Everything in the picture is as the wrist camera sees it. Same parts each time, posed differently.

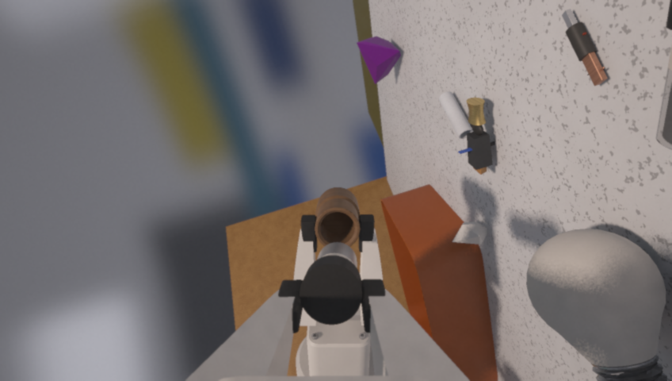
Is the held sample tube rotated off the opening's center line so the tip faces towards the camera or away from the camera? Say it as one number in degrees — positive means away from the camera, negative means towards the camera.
8
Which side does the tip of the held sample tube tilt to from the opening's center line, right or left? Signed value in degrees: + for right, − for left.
3
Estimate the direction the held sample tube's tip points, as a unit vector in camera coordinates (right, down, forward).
[0.05, -0.09, 0.99]
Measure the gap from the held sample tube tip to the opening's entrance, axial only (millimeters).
30.8

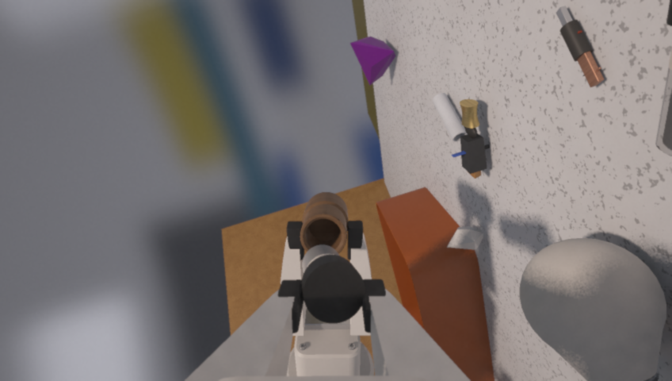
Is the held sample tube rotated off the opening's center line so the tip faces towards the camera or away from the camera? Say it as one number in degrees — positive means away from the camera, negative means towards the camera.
12
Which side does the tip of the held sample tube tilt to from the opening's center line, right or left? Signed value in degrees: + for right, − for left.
-7
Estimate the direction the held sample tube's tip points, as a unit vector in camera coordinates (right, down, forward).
[-0.14, -0.05, 0.99]
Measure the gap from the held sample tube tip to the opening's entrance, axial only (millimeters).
21.5
